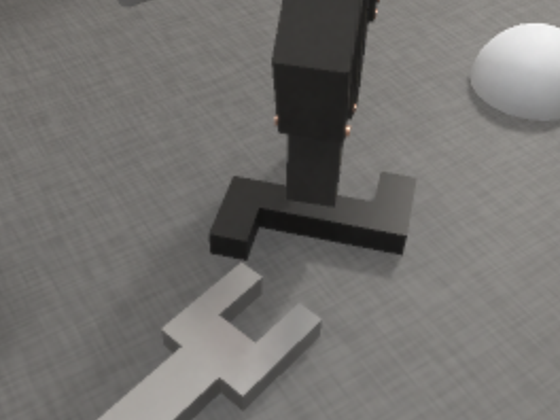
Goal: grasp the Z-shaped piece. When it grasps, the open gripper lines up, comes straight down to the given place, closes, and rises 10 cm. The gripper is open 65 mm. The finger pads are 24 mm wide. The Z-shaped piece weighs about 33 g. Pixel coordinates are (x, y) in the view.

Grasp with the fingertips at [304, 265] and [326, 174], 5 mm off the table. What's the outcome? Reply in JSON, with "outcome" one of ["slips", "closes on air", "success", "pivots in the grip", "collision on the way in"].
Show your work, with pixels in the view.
Way in: clear.
The fingers overlap it by 9 mm from their tips.
Width at the pads: 18 mm
Once gripped, the pads press on it head-on.
Weight: about 33 g
Center of mass: [316, 214], 0 mm horizontally from the middle of where it's gripped
The pads can hold that.
Answer: {"outcome": "success"}
